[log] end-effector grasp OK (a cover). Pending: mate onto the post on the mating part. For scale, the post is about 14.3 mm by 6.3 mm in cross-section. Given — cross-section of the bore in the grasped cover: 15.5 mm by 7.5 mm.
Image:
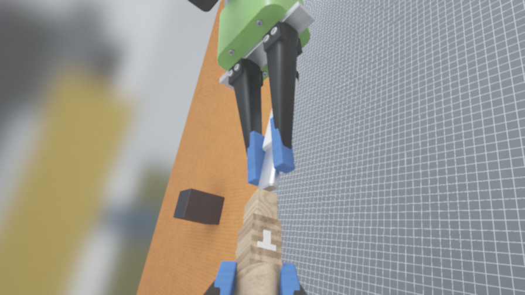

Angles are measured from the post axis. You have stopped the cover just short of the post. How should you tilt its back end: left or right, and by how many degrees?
Left, 7°

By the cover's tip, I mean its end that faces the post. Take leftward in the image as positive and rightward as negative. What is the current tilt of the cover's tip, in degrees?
7°

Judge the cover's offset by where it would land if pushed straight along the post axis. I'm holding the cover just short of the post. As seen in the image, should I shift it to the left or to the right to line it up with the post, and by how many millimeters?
To the right, 2.4 mm

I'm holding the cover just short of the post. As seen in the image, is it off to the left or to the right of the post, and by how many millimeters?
To the left, 2.4 mm

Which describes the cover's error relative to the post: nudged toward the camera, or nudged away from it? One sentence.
It's nudged away from the camera.

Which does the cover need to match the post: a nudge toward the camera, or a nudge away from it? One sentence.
It needs a nudge toward the camera.

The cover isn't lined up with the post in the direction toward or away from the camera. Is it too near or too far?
Too far

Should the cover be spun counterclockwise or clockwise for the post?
Clockwise

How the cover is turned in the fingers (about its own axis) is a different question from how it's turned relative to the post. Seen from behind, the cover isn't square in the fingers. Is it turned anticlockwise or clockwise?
clockwise
